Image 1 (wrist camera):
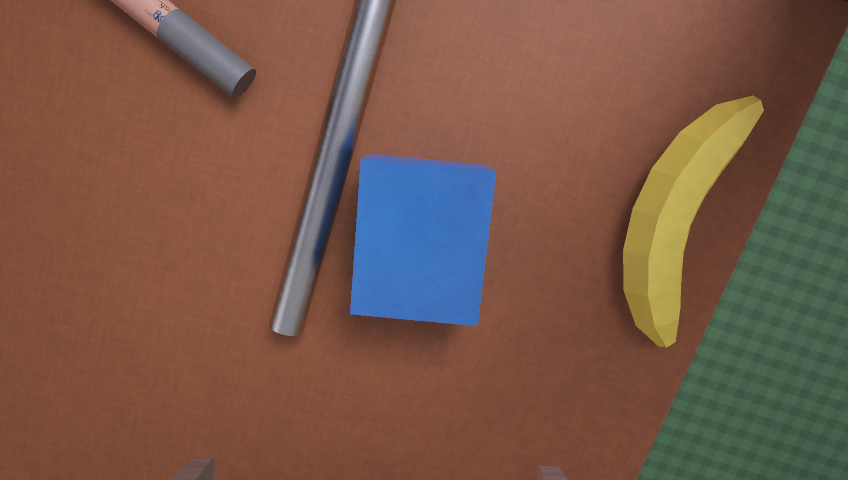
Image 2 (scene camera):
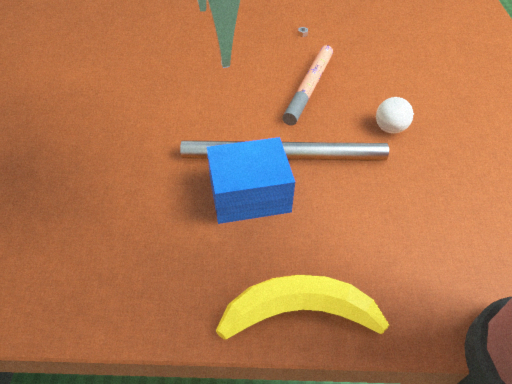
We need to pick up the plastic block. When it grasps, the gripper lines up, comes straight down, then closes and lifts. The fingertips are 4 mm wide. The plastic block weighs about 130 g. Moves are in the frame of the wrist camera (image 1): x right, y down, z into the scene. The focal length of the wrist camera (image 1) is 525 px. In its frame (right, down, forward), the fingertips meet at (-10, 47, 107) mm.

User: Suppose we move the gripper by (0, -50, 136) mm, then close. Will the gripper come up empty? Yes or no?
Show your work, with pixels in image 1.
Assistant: Open fingertips: (331, 230) and (474, 233)
Their height above the table: 14 mm
Way in: a finger hits the plastic block at (479, 241).
Answer: Yes

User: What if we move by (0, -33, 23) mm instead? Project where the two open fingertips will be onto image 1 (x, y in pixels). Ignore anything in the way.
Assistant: (251, 292) and (517, 298)

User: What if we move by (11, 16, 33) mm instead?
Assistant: (303, 473) and (551, 479)
